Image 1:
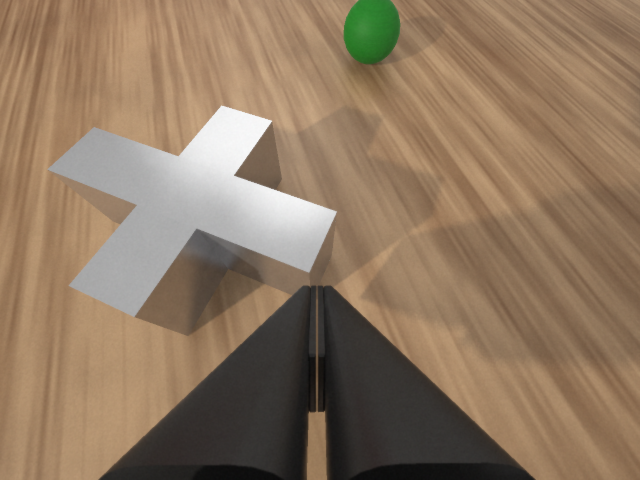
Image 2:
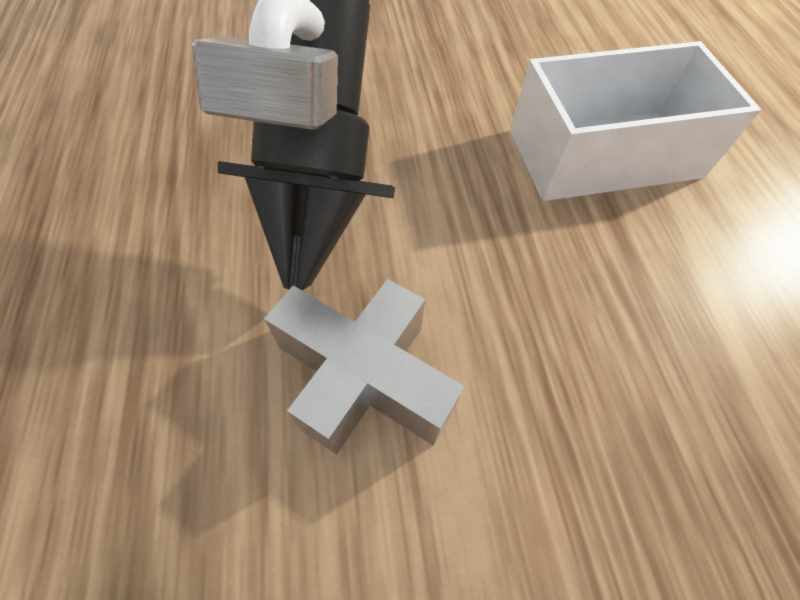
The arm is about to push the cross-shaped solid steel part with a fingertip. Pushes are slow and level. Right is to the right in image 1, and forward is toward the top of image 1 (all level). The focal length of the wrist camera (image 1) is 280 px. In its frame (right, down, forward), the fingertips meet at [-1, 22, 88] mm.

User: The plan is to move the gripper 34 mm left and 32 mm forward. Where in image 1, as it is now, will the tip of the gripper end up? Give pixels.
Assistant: [224, 221]

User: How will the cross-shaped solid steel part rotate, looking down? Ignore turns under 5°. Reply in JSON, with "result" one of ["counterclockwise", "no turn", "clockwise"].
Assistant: {"result": "counterclockwise"}

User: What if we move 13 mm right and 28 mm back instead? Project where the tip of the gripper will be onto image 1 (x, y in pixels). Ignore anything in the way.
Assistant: [363, 411]

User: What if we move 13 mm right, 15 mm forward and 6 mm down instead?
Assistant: [353, 270]

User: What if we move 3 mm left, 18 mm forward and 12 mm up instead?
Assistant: [305, 240]

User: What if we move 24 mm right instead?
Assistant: [393, 309]

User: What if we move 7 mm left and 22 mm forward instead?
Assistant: [296, 247]

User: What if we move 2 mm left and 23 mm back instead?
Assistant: [308, 393]

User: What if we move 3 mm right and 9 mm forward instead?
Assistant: [327, 282]
